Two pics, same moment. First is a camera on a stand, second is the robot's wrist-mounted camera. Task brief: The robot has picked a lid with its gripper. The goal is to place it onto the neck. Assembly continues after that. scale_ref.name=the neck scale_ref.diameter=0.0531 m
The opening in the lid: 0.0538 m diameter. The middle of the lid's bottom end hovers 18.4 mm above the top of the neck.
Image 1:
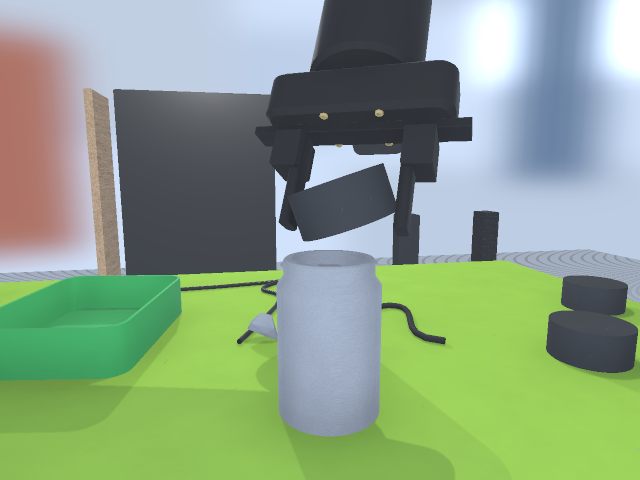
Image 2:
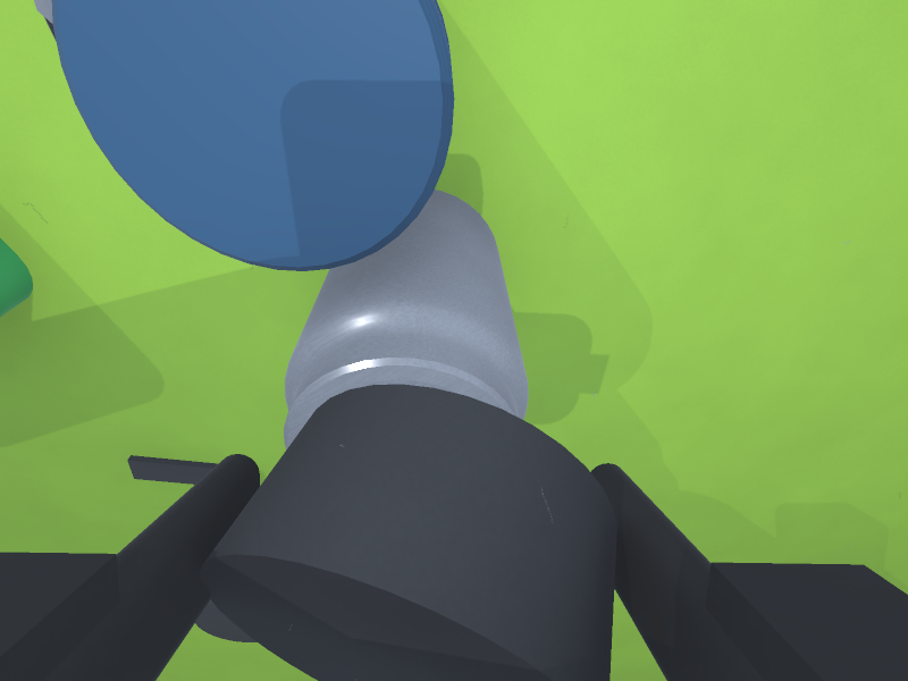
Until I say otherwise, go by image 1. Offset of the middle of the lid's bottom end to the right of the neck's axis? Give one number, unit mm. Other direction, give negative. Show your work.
Leading end at [350, 224], neck at [329, 257]
Gap along the axis ≈ 18.4 mm
Pushed straight on, it lands at [349, 255]
Its miss has a component of 20.5 px to the right
Scale that way ≈ 1.72 px/mm
Offset = 20.5 / 1.72 = 11.9 mm
So: 11.9
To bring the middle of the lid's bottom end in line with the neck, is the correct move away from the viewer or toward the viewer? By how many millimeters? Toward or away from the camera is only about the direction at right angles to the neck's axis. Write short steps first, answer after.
Image 1: leading end at [350, 224], neck at [329, 257]
Image 2: leading end at [448, 500], neck at [403, 453]
Let g be the gap along the axis, d the offset away from image 1's camera, and s the offset to the right in image 1
s ≈ 11.9 mm
In image 1 it looks 19.1 mm out along the axis: 0.98 g + 0.19 d = 19.1
In image 2 it looks 7.8 mm out along the axis: 0.76 g - 0.6 d - 0.24 s = 7.8
Solving: g = 18.4 mm, d = 5.6 mm
So: 5.6 mm toward
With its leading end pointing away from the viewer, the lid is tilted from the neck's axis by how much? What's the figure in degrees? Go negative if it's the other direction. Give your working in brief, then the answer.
If it were straight, the lid would be seen about 83° from end-on
It's seen about 84° from end-on
Its tail end leans 84 - 83 = 1° away from the viewer, so its leading end points toward the viewer
So: -1
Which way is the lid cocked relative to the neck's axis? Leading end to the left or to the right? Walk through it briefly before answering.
Leading end at [350, 224]
20 mm back along its center line: [339, 191]
If it were straight, that would be at [350, 190]
The difference has a component of 11.4 px to the left
At about 1.74 px/mm, that's 11.4 / 1.74 = 6.6 mm
Its tail end leans asin(6.6 / 20) = 19° that way, so its leading end points to the right
So: right
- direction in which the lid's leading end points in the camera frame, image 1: [0.33, 0.94, 0.11]
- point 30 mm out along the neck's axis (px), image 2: [391, 590]
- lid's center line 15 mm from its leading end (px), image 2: [418, 582]
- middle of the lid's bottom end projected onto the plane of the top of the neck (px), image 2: [447, 426]
